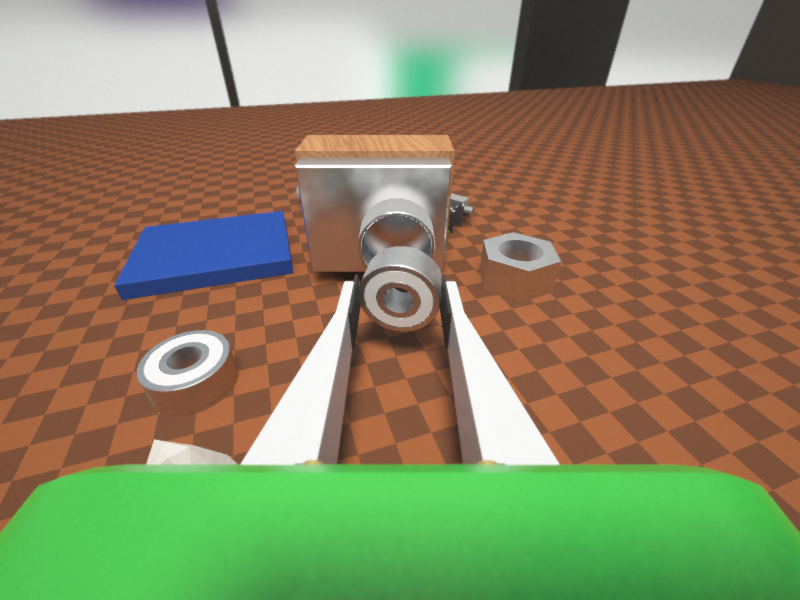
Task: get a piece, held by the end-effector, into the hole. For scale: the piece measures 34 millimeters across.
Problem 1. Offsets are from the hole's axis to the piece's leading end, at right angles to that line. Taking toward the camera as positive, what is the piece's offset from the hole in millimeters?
-2 mm

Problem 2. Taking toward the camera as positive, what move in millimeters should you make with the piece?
2 mm

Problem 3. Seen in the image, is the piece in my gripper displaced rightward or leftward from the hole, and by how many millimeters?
Rightward, 4 mm

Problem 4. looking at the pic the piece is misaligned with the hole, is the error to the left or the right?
to the right

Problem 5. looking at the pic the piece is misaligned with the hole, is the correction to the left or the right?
to the left

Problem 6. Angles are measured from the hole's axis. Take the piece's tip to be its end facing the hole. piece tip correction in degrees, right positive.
-10
